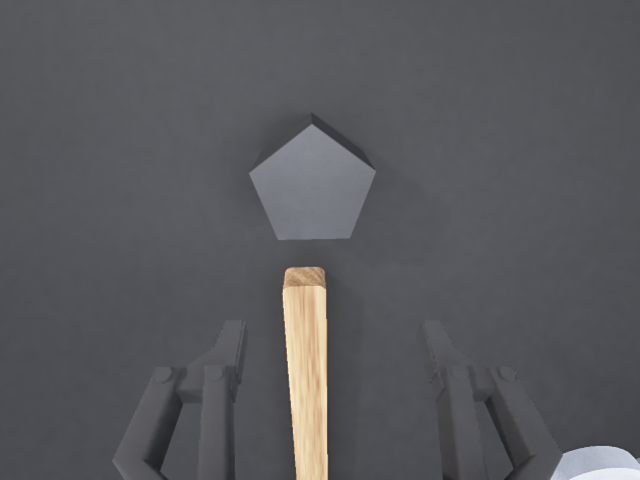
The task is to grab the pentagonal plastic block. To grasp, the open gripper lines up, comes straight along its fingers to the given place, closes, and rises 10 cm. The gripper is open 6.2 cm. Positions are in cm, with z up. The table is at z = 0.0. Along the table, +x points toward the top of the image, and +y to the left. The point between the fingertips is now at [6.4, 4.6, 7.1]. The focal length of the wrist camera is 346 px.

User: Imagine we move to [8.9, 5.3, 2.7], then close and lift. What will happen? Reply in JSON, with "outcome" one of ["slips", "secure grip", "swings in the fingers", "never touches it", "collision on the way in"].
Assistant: {"outcome": "secure grip"}

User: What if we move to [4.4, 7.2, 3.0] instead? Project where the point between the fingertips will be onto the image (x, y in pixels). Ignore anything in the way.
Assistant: [274, 305]

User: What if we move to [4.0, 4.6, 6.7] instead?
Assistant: [331, 368]

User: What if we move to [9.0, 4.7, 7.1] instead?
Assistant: [332, 268]

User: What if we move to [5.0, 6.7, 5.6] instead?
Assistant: [281, 333]

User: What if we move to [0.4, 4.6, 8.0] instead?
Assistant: [332, 454]

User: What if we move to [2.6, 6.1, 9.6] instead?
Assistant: [295, 464]

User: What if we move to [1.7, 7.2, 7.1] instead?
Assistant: [271, 415]
